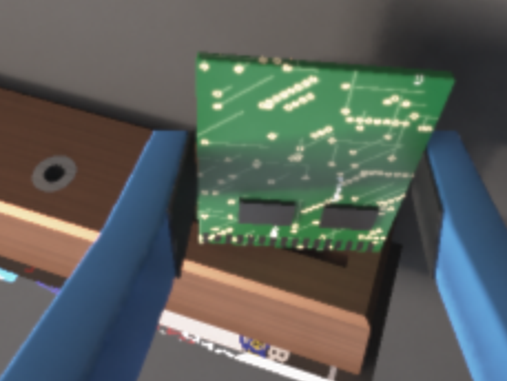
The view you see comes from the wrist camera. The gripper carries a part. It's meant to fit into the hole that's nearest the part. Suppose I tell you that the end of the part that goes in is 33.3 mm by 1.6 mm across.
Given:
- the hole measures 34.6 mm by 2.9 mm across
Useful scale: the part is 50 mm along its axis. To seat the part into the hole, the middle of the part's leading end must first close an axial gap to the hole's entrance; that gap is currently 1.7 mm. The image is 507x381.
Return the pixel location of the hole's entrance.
(259, 234)
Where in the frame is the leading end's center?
(290, 243)
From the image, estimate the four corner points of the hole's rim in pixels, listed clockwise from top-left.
(179, 203), (349, 254), (345, 268), (173, 216)
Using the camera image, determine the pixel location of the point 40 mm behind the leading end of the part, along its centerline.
(317, 111)
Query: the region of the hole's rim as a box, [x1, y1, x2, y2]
[173, 203, 349, 268]
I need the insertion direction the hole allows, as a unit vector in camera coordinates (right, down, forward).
[-0.02, 0.69, 0.73]
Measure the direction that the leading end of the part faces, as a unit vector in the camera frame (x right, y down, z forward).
[-0.11, 0.67, 0.74]
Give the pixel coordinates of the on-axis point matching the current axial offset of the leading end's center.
(259, 230)
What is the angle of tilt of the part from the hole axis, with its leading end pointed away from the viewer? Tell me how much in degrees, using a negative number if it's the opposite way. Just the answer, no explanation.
2
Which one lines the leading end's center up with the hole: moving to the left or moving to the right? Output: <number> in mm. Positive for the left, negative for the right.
6
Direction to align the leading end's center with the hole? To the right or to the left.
Left
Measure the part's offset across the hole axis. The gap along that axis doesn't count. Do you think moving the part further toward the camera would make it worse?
Yes
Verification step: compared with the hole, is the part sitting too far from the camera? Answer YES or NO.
NO
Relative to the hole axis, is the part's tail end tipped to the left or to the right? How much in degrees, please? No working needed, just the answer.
Right, 5°
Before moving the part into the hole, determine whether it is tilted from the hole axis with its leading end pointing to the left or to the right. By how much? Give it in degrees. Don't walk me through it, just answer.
Left, 5°
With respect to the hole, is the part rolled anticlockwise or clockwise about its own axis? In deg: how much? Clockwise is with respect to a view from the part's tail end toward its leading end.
Anticlockwise, 17°
